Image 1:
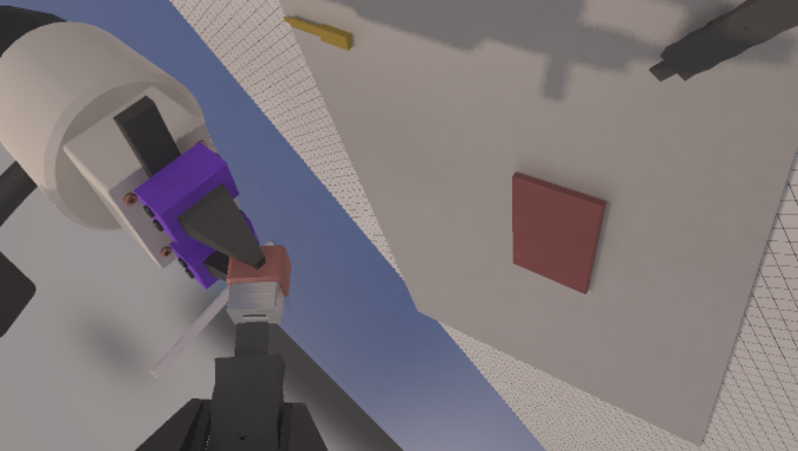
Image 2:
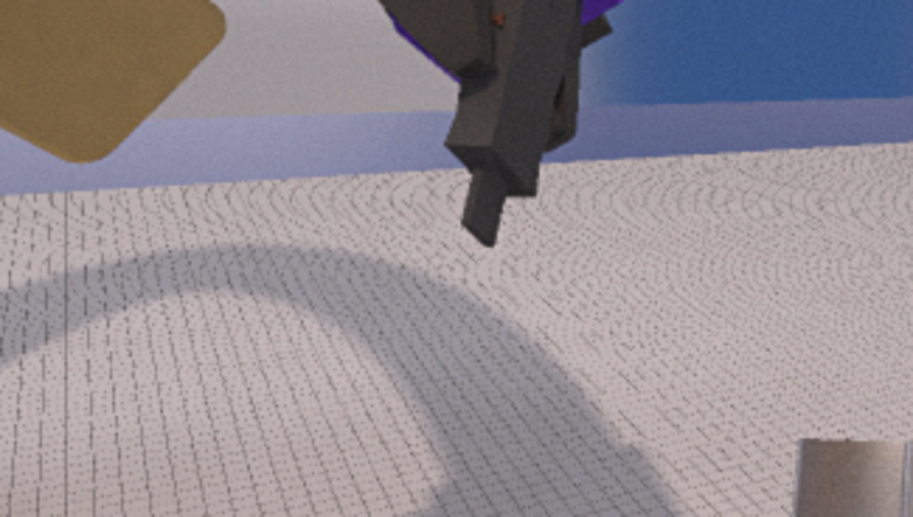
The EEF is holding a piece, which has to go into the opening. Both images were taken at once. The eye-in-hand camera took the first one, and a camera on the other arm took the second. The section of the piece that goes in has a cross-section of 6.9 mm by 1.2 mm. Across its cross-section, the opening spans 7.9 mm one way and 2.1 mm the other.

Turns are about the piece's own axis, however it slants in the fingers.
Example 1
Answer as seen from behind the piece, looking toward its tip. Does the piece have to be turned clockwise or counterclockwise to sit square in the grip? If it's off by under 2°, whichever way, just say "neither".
clockwise

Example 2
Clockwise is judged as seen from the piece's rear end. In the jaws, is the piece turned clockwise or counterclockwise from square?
counterclockwise
